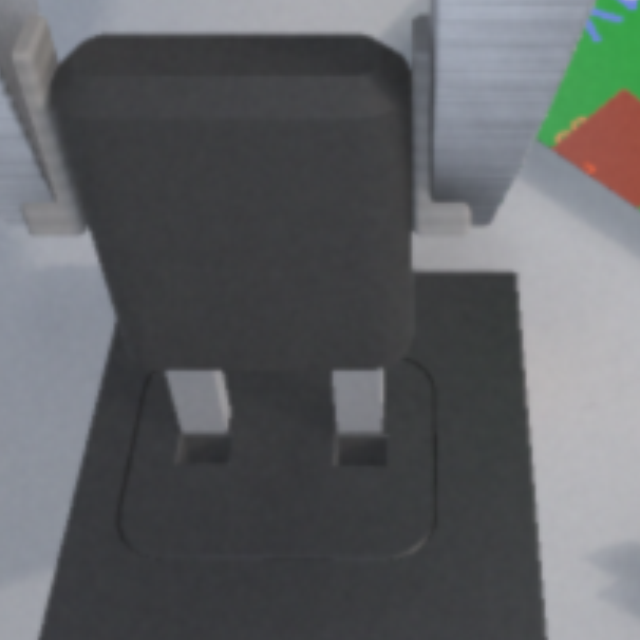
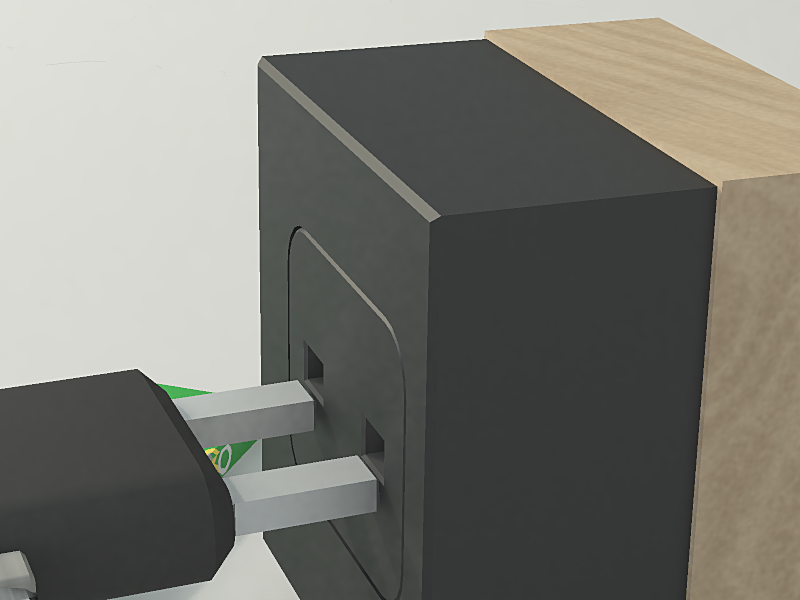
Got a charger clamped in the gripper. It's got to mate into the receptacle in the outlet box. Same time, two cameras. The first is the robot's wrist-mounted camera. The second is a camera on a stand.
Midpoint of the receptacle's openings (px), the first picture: x=283, y=449
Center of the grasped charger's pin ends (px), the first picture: x=283, y=423
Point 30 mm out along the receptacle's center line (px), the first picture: x=264, y=308
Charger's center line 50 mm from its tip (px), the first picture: x=242, y=152
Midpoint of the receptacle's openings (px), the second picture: x=341, y=409
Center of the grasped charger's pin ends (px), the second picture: x=339, y=441
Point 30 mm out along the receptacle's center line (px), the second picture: x=86, y=444
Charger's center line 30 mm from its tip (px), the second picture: x=86, y=483
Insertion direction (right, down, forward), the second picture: [0.94, -0.11, 0.32]
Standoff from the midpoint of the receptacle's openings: 0 mm
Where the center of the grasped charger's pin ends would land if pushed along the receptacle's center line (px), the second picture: x=342, y=441
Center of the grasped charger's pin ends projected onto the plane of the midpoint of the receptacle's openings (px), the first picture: x=283, y=425
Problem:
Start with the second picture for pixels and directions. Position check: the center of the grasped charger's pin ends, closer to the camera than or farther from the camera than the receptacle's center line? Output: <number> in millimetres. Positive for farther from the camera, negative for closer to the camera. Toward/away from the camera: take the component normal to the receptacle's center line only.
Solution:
2
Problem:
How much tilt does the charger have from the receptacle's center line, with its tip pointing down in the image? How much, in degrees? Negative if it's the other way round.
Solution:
-1.2
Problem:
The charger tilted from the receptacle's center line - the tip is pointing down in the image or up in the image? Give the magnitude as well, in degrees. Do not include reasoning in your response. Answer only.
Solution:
Up, 1.2 degrees
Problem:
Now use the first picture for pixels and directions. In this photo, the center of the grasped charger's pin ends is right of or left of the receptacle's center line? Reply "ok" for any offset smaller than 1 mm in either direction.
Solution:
ok
